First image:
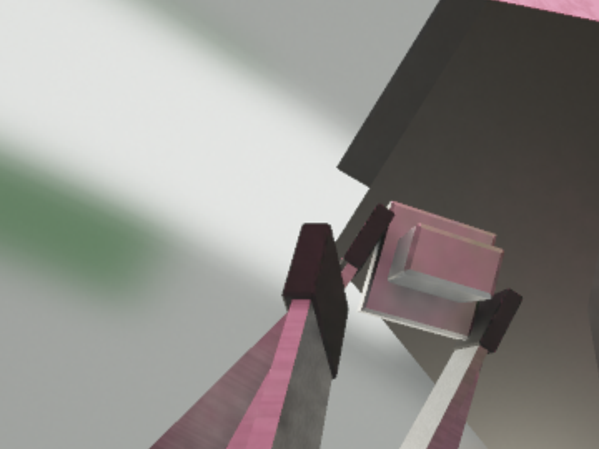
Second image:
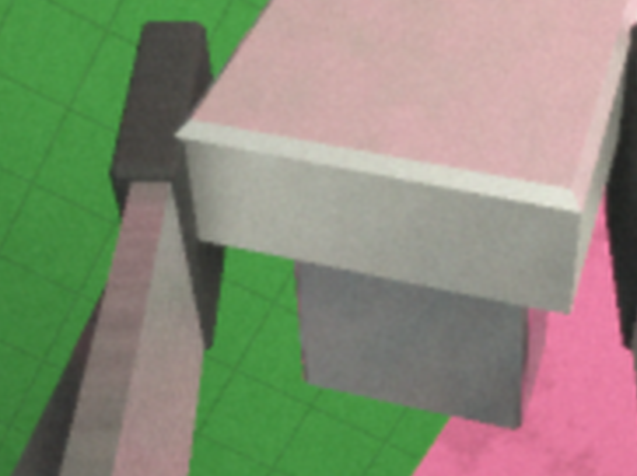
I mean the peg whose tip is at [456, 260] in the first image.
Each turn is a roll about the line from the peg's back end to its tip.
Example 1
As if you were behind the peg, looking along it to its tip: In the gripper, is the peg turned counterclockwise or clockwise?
clockwise

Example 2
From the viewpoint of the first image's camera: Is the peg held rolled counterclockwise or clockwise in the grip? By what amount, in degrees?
counterclockwise, 16 deg

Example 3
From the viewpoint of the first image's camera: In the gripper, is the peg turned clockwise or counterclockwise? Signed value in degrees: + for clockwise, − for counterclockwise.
-16

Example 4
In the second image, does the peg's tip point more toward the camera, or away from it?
away
